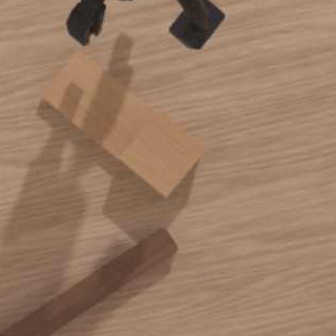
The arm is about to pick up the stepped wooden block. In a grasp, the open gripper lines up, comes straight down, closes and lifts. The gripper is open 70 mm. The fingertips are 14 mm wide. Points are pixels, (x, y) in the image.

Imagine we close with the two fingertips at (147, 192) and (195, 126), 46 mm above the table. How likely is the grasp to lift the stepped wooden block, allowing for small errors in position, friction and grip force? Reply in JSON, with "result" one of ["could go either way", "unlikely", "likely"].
{"result": "could go either way"}
